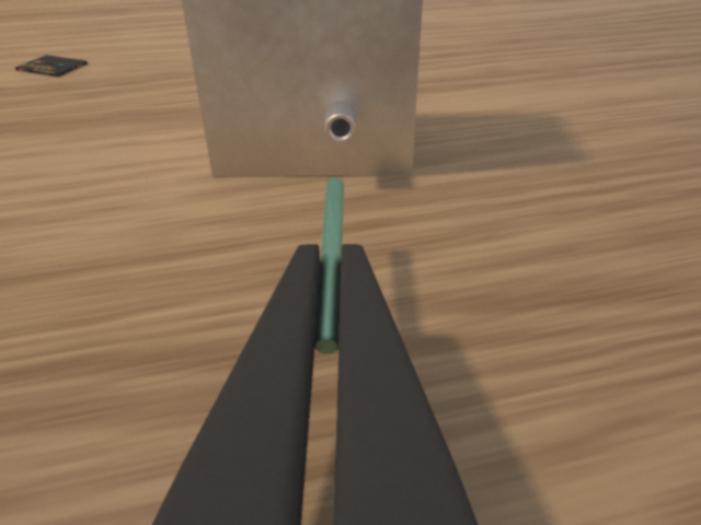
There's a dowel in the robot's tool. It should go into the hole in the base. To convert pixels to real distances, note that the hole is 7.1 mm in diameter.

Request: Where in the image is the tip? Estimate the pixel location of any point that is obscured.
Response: (335, 184)
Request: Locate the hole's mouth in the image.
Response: (340, 129)
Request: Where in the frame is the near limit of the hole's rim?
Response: (340, 119)
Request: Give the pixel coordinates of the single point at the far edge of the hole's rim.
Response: (340, 138)
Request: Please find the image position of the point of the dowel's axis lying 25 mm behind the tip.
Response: (332, 231)
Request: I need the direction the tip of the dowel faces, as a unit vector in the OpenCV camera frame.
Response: [0.00, -0.60, 0.80]
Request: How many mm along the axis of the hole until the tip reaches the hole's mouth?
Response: 39.7 mm
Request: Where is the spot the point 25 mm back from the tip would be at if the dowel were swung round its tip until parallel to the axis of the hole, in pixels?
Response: (332, 231)
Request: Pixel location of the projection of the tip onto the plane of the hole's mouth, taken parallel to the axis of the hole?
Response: (337, 128)
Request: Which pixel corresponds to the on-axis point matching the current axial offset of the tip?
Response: (338, 184)
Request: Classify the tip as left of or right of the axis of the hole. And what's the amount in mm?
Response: 0.9 mm left
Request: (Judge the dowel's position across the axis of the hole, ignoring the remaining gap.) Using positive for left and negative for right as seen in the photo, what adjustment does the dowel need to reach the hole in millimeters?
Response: -0.9 mm
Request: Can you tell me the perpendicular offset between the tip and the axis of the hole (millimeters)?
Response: 0.9
